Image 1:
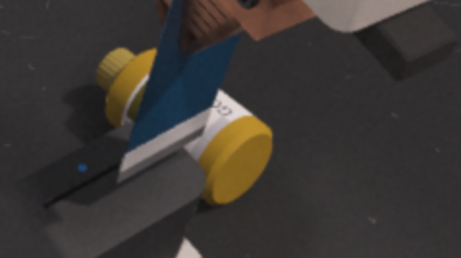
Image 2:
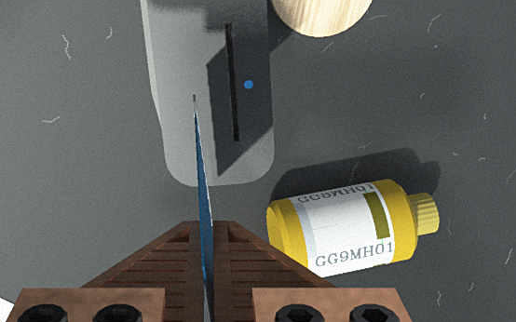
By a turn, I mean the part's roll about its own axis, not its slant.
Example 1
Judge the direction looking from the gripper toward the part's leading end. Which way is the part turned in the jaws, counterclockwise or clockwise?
counterclockwise
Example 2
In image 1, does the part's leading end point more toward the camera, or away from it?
away
